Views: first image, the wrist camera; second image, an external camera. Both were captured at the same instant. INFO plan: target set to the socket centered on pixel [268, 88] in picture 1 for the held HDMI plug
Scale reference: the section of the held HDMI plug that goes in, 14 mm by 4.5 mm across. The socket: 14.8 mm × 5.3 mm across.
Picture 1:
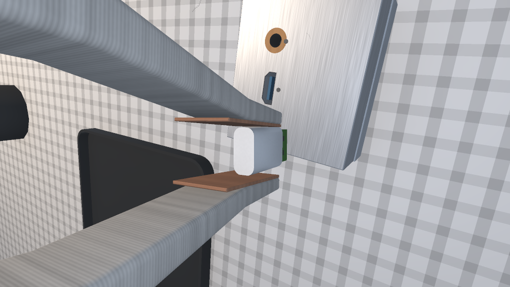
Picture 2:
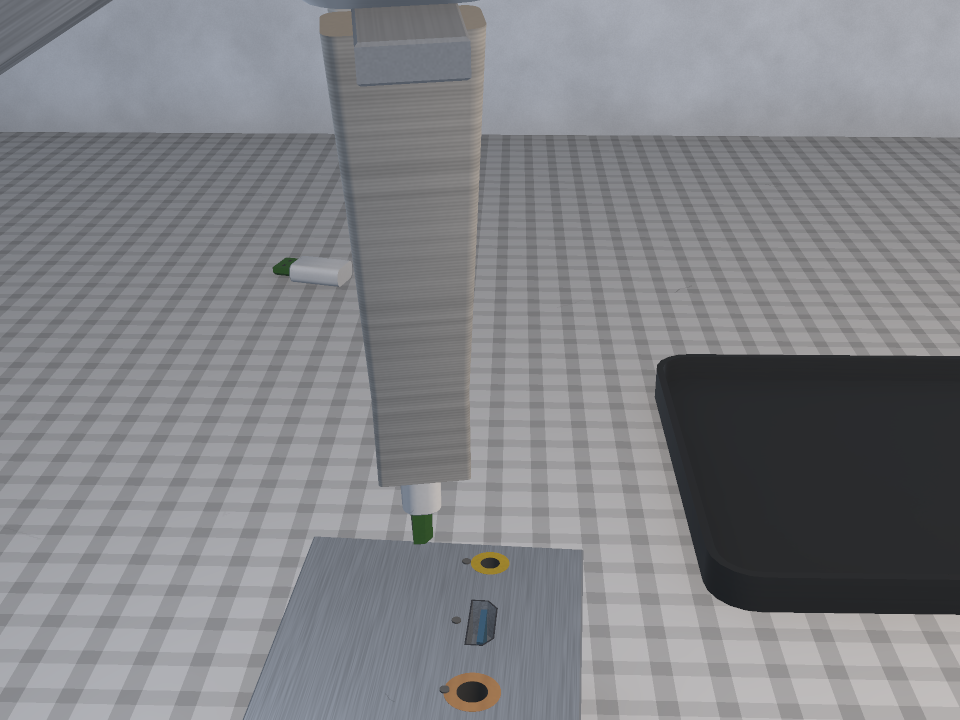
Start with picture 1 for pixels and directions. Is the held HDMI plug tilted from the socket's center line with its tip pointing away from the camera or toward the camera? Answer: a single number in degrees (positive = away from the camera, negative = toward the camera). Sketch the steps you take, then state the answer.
Tip at [282, 144]
30 mm back along its center line: [248, 150]
If it were straight, that would be at [247, 157]
The difference has a component of 1.7 px toward the camera
At about 2.3 px/mm, that's 1.7 / 2.3 = 0.7 mm
Its tail end leans asin(0.7 / 30) = 1° that way, so its tip points away from the camera
Answer: 1

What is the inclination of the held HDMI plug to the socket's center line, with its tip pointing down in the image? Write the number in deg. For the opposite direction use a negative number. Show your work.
Tip at [282, 144]
30 mm back along its center line: [248, 150]
If it were straight, that would be at [247, 157]
The difference has a component of 6.5 px up in the image
At about 2.73 px/mm, that's 6.5 / 2.73 = 2.4 mm
Its tail end leans asin(2.4 / 30) = 5° that way, so its tip points down in the image
Answer: 5

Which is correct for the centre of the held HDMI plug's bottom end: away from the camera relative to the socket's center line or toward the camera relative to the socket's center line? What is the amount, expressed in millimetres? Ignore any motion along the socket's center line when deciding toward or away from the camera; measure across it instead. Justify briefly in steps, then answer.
Picture 1: tip at [282, 144], socket at [268, 88]
Picture 2: tip at [421, 525], socket at [481, 622]
Let g be the gap along the axis, d the offset away from picture 1's camera, and s the offset downward in picture 1
s ≈ 27.1 mm
In picture 1 it looks -7.4 mm out along the axis: 0.47 g + 0.86 d - 0.18 s = -7.4
In picture 2 it looks 21.6 mm out along the axis: 0.79 g + 0.15 d + 0.59 s = 21.6
Solving: g = 8.5 mm, d = -7.6 mm
Answer: Toward, 7.6 mm

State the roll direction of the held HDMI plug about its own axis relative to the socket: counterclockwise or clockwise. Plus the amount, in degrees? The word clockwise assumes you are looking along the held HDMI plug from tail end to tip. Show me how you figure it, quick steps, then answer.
Across its tip, its midline runs from [282, 159] to [282, 129]
Matched to the socket, that would run from [279, 159] to [285, 129]
So it's rolled about 11° counterclockwise
Answer: Counterclockwise, 11 degrees

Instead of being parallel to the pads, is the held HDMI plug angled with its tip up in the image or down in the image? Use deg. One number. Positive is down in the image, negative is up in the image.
-4
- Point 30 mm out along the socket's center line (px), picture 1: [232, 87]
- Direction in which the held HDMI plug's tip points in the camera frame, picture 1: [0.50, -0.08, 0.86]
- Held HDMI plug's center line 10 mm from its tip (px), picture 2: [420, 489]
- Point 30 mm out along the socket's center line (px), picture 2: [481, 501]
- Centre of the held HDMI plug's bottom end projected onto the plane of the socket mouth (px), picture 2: [422, 556]
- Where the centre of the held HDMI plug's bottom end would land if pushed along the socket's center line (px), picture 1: [290, 141]
